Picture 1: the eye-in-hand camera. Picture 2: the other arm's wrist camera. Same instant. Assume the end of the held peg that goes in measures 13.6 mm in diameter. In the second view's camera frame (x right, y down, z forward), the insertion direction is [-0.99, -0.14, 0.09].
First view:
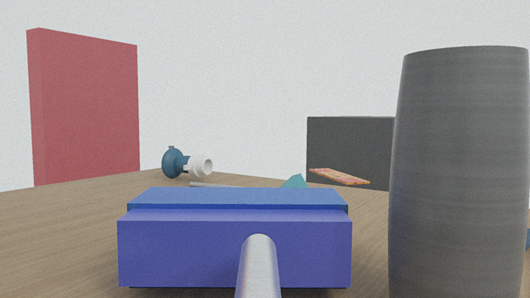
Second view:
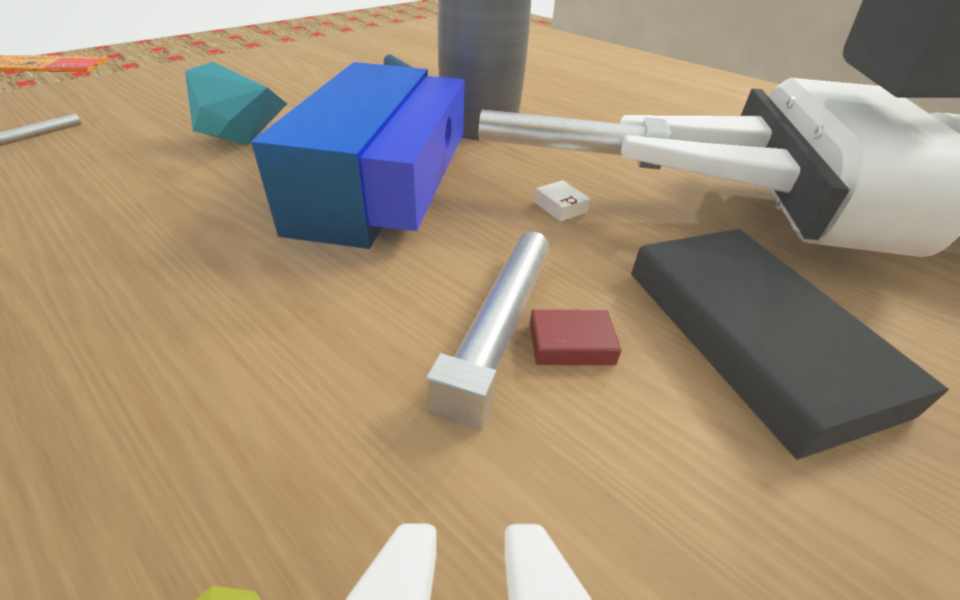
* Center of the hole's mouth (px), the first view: [258, 249]
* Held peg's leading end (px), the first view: [258, 250]
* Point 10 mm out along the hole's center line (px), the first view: [258, 258]
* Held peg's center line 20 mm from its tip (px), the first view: [258, 271]
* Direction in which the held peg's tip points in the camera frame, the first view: [-0.01, -0.10, 1.00]
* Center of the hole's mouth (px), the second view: [448, 132]
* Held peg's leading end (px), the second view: [481, 125]
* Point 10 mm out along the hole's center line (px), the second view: [468, 134]
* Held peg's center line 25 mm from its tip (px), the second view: [534, 130]
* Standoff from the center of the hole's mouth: 15.6 mm
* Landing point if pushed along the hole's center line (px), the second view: [448, 121]
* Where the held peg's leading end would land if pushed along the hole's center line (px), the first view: [258, 237]
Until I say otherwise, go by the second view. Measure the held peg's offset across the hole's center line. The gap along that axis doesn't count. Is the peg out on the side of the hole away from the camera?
No
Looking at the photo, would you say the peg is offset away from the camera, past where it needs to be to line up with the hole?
No
